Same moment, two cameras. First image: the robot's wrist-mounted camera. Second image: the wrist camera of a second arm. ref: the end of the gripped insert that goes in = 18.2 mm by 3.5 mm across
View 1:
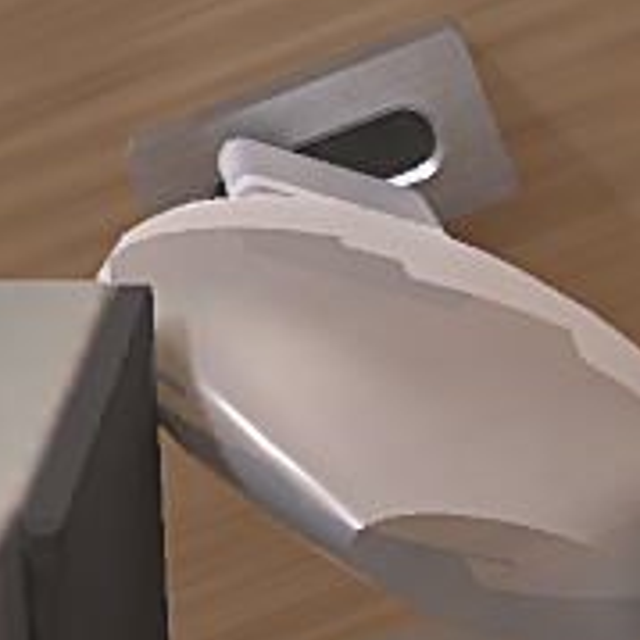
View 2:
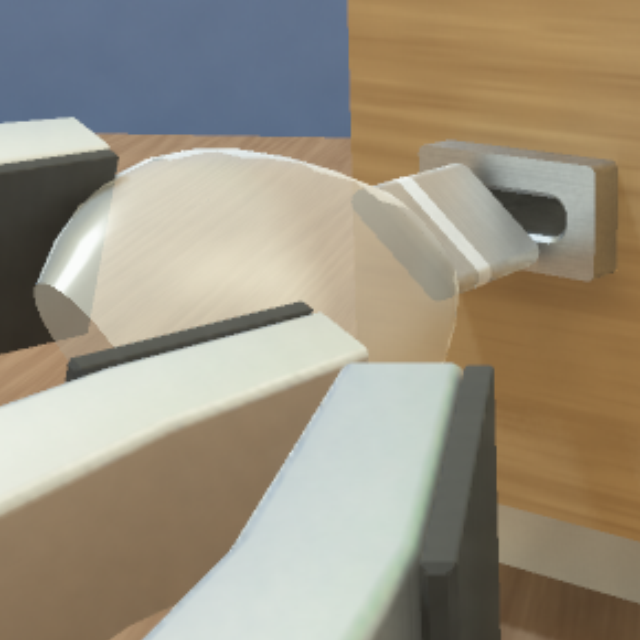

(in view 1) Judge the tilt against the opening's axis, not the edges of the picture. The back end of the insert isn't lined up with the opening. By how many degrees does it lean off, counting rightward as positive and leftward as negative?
+6°

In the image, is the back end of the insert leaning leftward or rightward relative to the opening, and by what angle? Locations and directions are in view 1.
Rightward, 6°

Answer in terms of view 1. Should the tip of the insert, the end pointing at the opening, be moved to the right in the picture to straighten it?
Yes

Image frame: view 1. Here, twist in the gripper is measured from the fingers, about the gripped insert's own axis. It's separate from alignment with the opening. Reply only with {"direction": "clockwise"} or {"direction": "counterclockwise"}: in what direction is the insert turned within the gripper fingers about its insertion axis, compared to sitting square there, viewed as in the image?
{"direction": "clockwise"}

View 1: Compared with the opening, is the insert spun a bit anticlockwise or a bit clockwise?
clockwise

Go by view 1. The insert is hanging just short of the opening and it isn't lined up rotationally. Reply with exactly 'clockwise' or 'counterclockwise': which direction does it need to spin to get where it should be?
counterclockwise

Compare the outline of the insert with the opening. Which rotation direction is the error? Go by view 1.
Clockwise

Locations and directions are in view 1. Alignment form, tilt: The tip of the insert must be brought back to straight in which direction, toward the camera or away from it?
The tip must be brought back 2° toward the camera.
